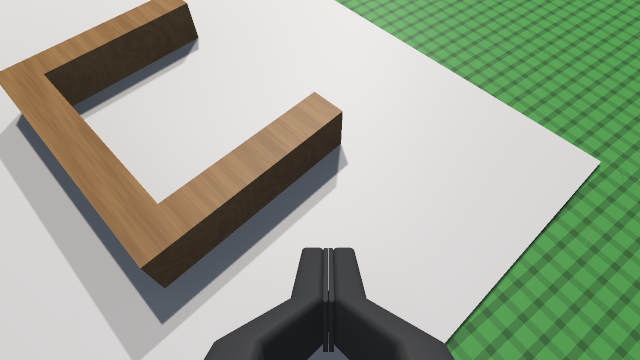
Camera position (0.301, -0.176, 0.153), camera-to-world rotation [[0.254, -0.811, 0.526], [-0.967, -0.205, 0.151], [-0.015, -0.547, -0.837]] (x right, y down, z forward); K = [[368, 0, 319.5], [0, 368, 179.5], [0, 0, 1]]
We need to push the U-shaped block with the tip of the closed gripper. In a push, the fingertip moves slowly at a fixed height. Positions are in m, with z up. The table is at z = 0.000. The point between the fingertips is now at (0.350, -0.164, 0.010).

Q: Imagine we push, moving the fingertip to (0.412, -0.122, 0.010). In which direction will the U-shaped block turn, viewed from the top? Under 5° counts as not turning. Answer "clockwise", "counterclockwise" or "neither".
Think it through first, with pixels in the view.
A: The push goes from (328, 270) to (276, 134).
In the view, it goes mostly up.
The center of mass is at (142, 125).
The push's line passes right of the center of mass.
Pushing up, right of the center of mass, turns it counterclockwise.
Answer: counterclockwise
